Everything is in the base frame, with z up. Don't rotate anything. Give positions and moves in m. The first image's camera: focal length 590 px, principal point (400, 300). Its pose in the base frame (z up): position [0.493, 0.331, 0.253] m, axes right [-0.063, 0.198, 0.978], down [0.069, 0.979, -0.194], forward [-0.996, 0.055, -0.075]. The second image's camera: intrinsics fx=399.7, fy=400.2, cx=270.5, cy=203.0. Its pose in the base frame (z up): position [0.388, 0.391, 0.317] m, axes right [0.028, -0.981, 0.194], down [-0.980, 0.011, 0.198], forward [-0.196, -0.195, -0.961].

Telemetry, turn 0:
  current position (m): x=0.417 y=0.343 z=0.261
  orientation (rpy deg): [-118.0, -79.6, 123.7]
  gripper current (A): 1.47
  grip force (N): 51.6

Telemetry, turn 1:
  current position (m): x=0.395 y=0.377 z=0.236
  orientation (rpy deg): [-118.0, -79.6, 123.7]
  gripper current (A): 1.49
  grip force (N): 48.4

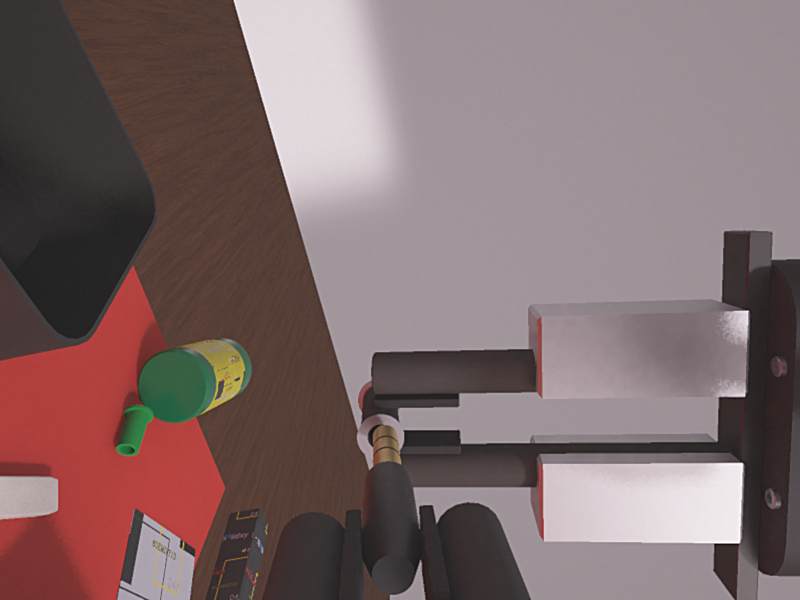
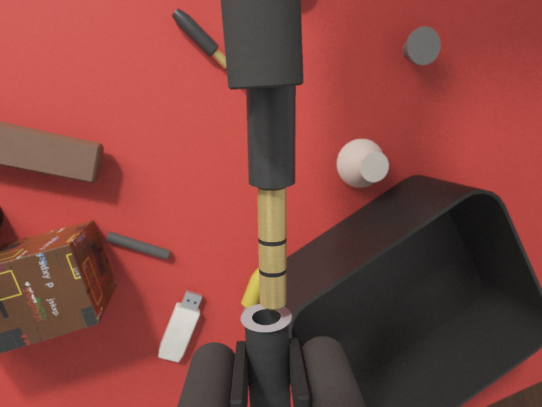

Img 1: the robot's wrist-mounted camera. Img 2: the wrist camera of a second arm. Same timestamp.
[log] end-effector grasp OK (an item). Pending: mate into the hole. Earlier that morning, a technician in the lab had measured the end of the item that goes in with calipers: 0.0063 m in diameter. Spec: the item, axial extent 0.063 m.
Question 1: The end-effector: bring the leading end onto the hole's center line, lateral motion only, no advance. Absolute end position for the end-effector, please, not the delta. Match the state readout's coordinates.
x=0.395 y=0.379 z=0.235
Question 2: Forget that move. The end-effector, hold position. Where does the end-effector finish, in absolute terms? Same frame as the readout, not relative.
x=0.395 y=0.377 z=0.236
